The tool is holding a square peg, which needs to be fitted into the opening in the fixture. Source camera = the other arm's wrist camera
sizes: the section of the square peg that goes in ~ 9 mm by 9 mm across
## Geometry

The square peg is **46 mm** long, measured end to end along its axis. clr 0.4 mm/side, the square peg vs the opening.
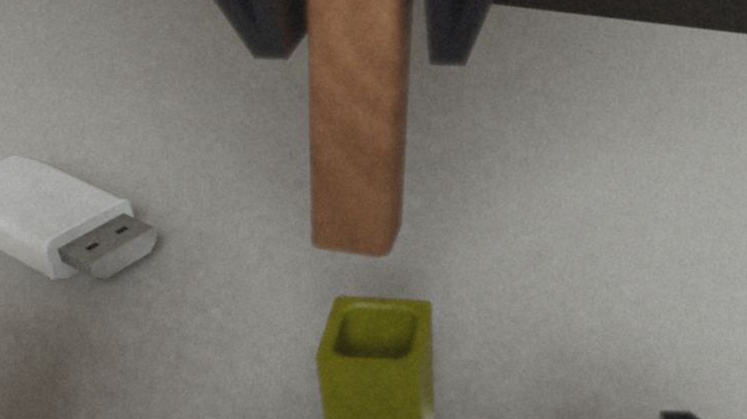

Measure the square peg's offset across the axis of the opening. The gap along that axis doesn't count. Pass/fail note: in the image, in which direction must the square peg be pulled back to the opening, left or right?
Right

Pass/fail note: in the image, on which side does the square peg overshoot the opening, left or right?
Left

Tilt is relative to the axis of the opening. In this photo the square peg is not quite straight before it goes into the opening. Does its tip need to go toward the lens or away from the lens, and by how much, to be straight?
Away from the lens, 2°

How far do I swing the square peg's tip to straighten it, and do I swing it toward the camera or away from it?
2°, away from the camera

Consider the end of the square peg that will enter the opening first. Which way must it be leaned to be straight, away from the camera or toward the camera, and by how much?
Away from the camera, 2°

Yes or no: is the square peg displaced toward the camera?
Yes

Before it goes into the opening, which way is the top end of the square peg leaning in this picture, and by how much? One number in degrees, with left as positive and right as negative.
-5°

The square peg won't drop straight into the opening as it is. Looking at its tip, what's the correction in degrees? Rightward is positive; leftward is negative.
+5°

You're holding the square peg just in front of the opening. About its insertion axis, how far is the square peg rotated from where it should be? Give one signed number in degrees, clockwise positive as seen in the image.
+3°

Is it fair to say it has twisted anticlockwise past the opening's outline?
No

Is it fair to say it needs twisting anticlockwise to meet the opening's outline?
Yes
